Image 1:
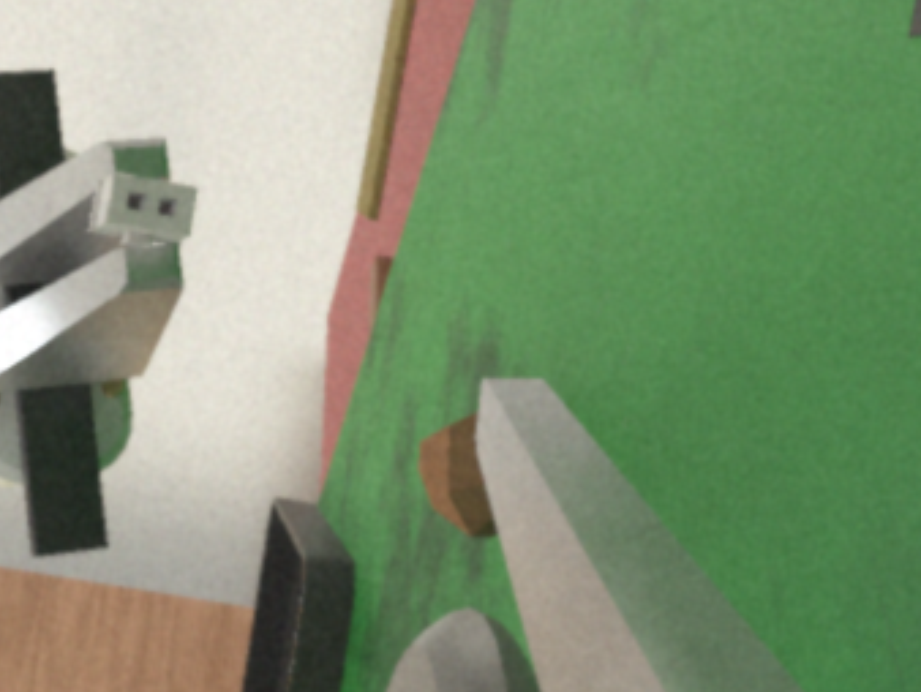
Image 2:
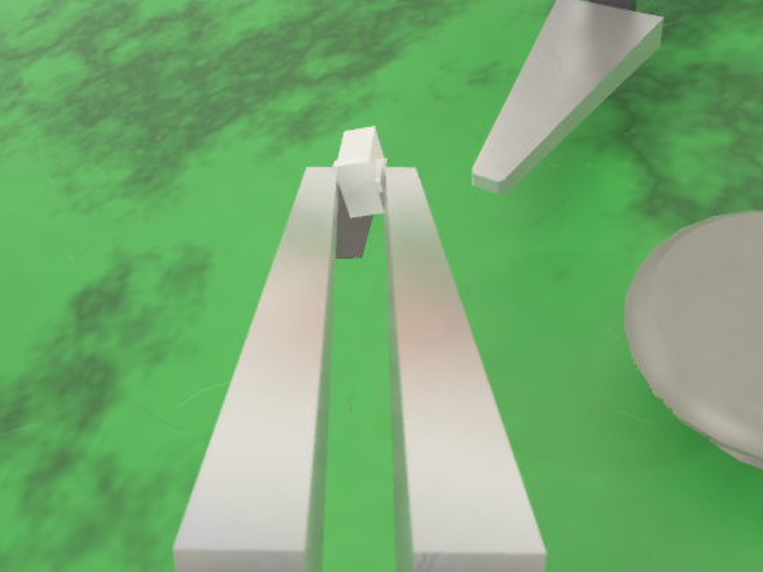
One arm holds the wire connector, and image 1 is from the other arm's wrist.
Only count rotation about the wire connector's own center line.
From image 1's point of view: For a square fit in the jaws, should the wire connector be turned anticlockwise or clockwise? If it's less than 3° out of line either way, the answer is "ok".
Anticlockwise
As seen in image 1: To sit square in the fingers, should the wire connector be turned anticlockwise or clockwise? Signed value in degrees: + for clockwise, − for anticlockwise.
-15.3
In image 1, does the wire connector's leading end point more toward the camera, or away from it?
Toward
